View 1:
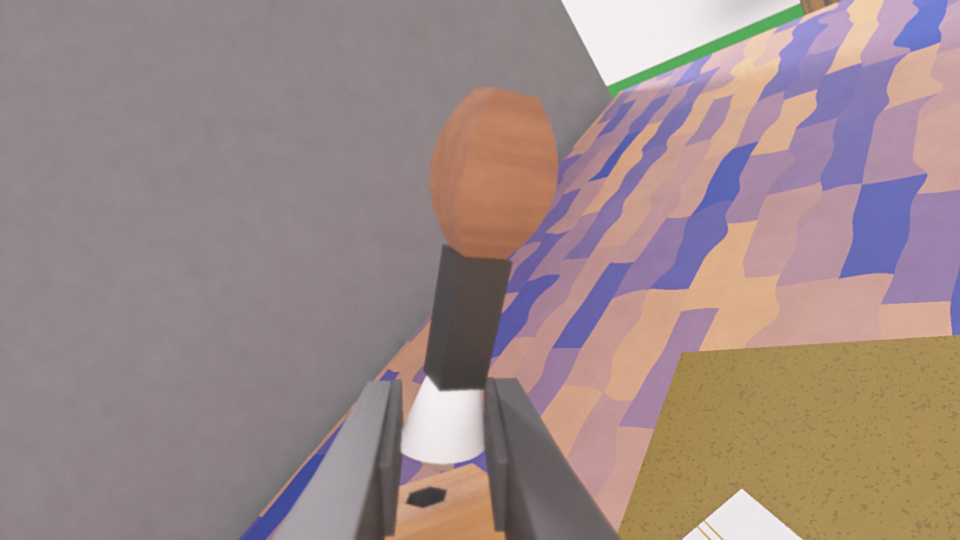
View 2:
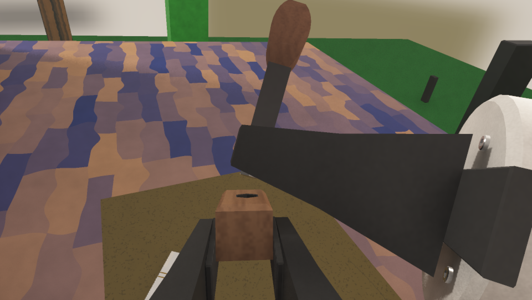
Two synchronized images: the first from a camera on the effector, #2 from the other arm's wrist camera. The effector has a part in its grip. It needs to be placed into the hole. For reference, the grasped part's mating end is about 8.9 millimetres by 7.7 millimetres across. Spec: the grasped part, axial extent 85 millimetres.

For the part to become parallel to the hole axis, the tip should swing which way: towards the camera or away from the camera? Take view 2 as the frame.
away
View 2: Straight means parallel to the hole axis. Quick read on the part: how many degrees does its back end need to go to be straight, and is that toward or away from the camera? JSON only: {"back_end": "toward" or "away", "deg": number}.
{"back_end": "toward", "deg": 11}
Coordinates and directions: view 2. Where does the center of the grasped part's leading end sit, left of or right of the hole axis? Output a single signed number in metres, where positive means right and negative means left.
+0.0007
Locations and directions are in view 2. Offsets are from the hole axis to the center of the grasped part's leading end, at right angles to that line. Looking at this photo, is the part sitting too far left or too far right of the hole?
It's sitting too far right.
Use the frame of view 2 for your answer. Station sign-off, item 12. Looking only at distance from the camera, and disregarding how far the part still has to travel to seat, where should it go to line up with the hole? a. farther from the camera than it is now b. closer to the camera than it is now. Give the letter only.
b
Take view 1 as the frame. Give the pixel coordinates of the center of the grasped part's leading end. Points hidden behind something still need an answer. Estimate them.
[438, 461]
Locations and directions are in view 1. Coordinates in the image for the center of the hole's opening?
[426, 496]
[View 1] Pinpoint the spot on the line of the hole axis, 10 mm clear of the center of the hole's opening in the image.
[421, 456]
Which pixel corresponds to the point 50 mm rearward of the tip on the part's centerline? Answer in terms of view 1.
[475, 260]
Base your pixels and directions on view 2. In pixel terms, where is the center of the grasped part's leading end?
[248, 176]
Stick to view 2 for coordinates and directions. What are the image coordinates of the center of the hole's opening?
[246, 195]
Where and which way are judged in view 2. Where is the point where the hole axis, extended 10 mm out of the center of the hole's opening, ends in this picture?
[246, 172]
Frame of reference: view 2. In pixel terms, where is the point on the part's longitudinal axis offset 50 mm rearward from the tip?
[277, 73]
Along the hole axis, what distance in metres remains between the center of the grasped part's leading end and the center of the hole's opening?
0.0078 m
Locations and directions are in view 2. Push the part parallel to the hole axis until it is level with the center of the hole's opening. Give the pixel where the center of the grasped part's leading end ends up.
[248, 194]
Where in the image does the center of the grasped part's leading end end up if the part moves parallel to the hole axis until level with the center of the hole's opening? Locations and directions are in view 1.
[442, 493]
